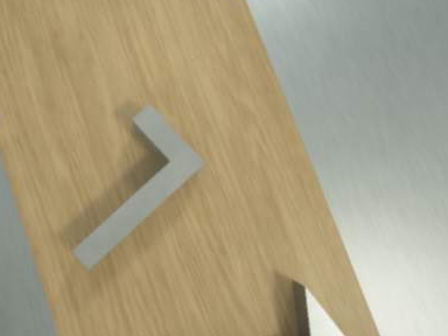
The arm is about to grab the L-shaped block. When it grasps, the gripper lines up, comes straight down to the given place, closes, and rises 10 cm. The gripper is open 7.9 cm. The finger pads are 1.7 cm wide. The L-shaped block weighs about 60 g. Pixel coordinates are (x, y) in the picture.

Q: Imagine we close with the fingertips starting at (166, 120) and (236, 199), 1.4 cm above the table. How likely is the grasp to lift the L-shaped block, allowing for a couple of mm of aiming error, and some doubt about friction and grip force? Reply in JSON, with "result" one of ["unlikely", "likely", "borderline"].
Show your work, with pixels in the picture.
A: Way in: a finger hits the L-shaped block at (164, 119).
Answer: {"result": "unlikely"}
